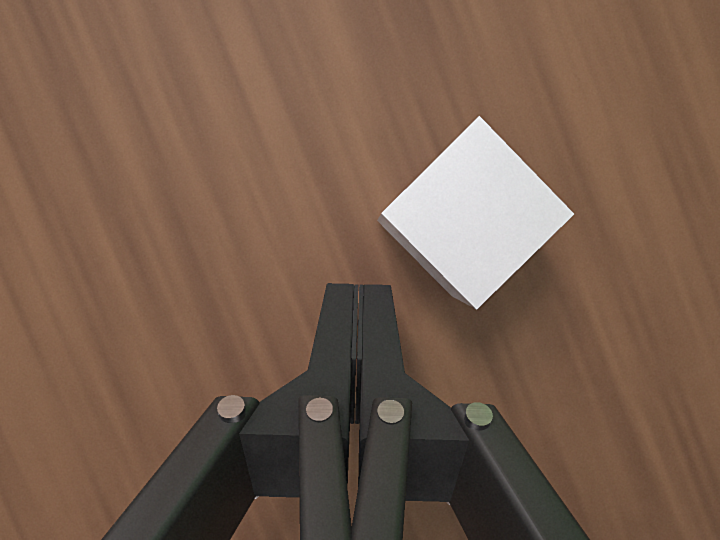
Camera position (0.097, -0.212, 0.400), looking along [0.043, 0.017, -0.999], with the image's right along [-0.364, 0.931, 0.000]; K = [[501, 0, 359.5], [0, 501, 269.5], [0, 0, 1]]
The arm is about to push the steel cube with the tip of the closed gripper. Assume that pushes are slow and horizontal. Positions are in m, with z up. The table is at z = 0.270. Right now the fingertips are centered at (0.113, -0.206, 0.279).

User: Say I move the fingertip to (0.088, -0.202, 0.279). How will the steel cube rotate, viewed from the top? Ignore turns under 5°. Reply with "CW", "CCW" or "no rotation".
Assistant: CW

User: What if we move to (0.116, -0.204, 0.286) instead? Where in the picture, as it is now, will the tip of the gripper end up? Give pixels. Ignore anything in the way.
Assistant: (362, 337)

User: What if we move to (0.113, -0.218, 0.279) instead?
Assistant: (310, 300)

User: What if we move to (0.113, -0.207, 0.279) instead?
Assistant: (354, 317)
